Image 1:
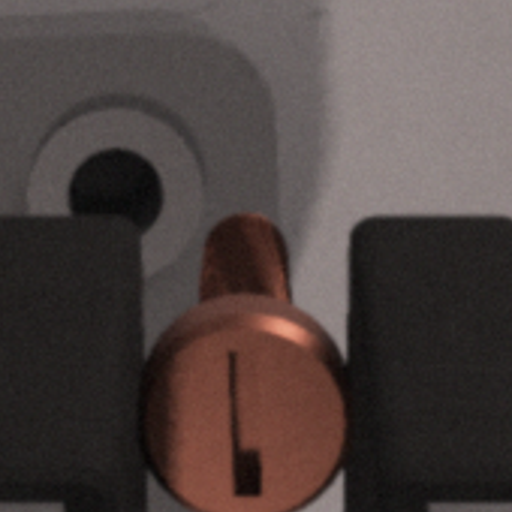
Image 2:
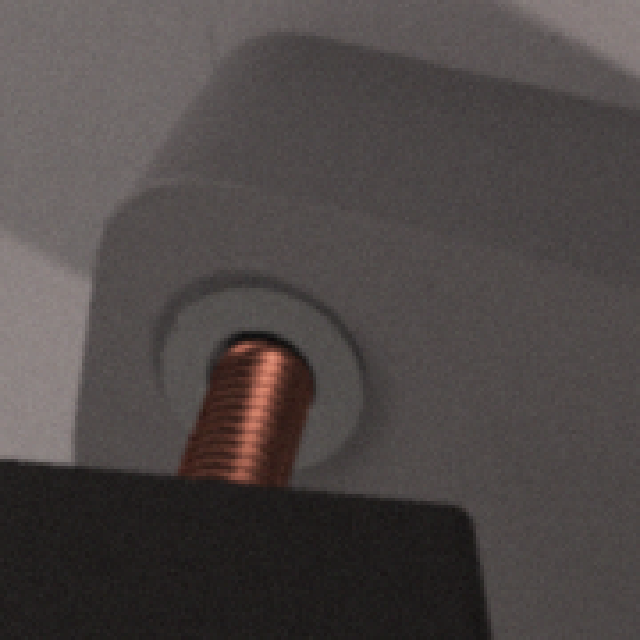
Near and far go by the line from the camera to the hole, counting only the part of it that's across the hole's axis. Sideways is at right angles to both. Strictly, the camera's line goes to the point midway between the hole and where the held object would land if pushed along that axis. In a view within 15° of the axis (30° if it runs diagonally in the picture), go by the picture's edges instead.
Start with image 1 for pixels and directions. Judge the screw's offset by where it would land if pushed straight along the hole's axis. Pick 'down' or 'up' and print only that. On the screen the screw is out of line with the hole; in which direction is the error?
down
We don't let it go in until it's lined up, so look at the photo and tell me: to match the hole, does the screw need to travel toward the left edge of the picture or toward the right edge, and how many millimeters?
Toward the left edge, 8.2 mm
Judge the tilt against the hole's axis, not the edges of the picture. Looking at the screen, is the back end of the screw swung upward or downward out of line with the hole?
downward
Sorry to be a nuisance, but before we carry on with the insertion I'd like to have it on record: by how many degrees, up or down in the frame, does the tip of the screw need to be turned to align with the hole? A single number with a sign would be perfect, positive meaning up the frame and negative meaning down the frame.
-4°
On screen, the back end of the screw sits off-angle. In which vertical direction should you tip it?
Up
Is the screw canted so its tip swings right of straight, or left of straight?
Right
